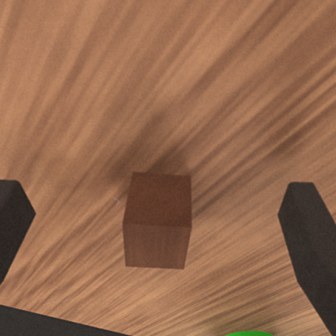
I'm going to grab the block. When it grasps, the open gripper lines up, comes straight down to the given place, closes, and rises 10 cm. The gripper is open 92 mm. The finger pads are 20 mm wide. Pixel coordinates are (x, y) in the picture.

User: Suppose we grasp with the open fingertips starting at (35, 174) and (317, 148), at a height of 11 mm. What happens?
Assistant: The fingers miss it, and close on air.
